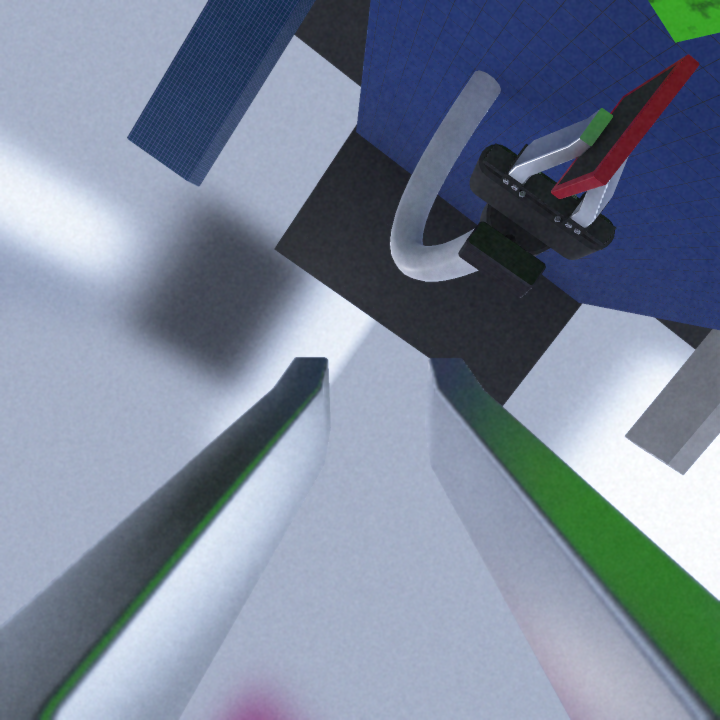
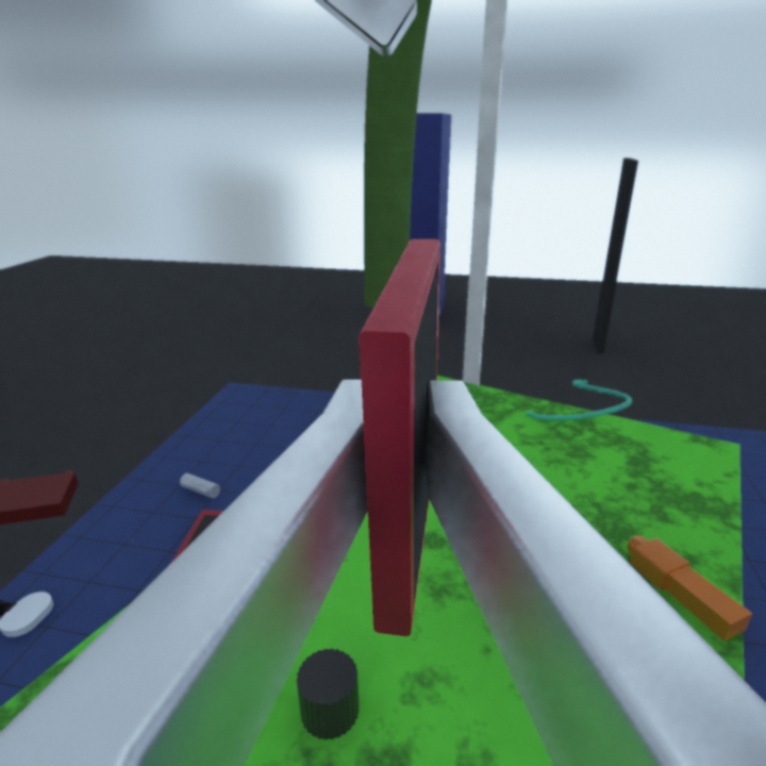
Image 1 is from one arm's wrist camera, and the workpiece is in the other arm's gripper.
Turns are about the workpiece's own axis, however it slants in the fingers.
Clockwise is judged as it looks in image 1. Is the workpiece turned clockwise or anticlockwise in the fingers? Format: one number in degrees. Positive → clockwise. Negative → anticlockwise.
1
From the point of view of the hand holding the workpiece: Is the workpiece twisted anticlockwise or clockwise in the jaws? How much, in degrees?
1 deg anticlockwise
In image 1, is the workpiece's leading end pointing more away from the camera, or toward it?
Toward
